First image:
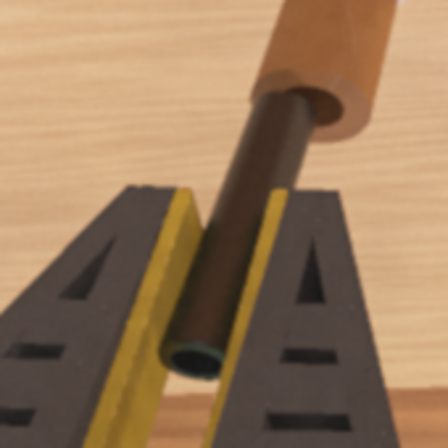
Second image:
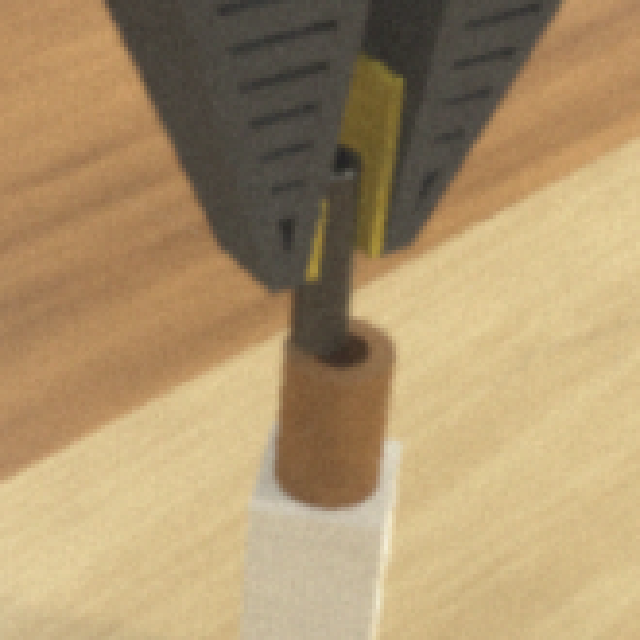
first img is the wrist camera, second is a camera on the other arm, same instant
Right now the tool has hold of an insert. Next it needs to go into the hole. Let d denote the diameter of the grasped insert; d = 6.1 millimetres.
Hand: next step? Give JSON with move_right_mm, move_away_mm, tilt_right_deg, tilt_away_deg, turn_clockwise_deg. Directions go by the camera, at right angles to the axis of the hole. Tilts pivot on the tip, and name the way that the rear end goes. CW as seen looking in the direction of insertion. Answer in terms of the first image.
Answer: {"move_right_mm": 2.1, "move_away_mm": 0.7, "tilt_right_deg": 2, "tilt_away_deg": 0, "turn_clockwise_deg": 0}
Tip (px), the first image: (285, 112)
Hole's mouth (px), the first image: (310, 107)
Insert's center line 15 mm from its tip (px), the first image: (226, 279)
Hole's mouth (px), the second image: (339, 348)
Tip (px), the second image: (319, 336)
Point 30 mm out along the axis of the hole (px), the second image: (366, 87)
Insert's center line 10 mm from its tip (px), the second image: (324, 255)
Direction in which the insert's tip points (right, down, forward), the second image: [-0.01, 0.78, 0.63]
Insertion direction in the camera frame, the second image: [-0.03, 0.79, 0.62]
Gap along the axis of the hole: 1.5 mm
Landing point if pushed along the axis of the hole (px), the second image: (317, 347)
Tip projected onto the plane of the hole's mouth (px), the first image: (289, 97)
